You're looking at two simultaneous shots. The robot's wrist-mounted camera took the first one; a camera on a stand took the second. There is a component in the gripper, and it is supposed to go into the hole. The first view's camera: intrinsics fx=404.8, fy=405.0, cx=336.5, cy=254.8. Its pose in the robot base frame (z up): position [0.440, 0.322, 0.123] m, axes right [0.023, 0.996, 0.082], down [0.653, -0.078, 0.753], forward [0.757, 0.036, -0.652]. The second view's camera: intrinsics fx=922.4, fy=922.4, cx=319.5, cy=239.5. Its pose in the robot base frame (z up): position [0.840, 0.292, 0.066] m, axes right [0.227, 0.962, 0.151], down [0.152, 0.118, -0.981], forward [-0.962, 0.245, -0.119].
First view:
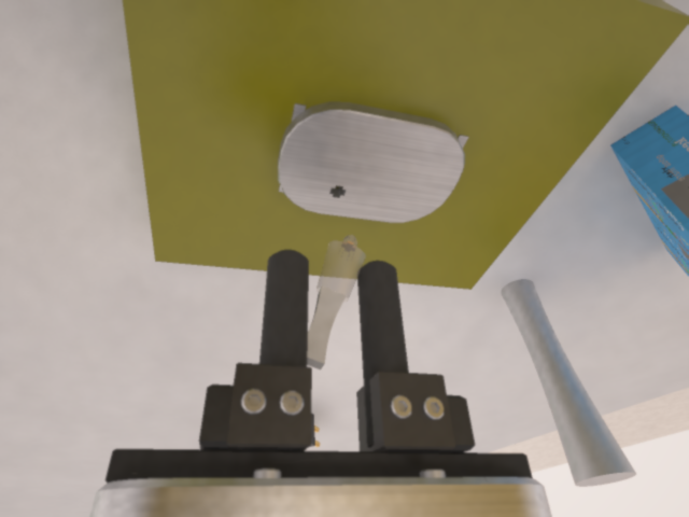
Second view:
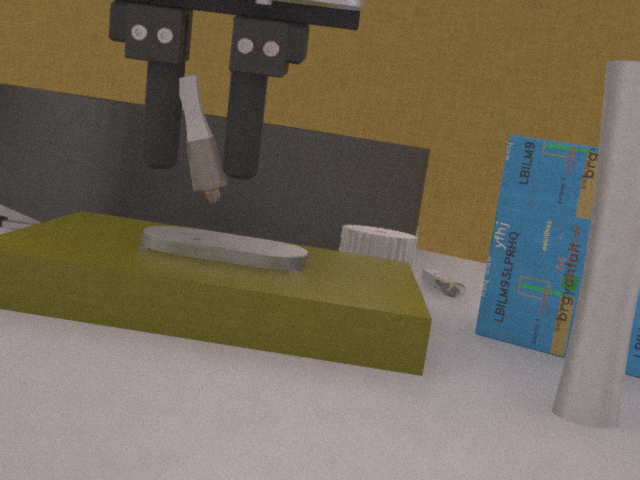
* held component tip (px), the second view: x=214, y=201
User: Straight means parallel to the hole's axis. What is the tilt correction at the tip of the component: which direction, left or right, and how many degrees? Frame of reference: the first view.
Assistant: Left, 21°
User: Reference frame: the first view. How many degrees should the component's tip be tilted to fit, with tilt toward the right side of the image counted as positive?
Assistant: -21°
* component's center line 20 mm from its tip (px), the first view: x=333, y=289
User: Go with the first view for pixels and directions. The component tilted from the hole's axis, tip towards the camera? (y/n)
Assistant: yes
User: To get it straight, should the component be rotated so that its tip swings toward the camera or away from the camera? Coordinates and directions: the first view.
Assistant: Away from the camera
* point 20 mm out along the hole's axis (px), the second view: x=205, y=181
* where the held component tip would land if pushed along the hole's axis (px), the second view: x=208, y=243
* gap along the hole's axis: 14 mm
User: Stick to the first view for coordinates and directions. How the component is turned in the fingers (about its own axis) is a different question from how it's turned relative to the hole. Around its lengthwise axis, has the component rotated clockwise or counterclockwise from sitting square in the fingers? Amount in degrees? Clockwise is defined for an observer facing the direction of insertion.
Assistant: 1° counterclockwise
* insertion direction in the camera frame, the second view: [-0.15, 0.98, 0.12]
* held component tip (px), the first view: x=351, y=237
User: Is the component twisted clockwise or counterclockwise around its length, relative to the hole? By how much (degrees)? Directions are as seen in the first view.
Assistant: 0°
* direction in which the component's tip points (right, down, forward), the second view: [0.19, 0.95, 0.27]
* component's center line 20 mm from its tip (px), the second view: x=201, y=143
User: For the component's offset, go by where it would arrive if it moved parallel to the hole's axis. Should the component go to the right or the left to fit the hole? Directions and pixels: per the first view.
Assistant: It should go to the left.
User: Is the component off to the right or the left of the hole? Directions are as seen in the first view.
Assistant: It's off to the right.
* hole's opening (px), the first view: x=337, y=191
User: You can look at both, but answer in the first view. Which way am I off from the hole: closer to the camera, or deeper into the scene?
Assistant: Deeper into the scene.
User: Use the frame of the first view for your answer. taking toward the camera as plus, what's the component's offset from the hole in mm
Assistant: -7 mm
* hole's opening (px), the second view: x=197, y=239
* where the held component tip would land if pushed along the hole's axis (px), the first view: x=347, y=206
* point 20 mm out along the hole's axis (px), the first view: x=343, y=236
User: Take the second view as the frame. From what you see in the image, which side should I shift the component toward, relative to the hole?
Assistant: The left
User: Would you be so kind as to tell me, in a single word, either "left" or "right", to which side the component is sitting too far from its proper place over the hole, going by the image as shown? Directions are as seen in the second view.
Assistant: right
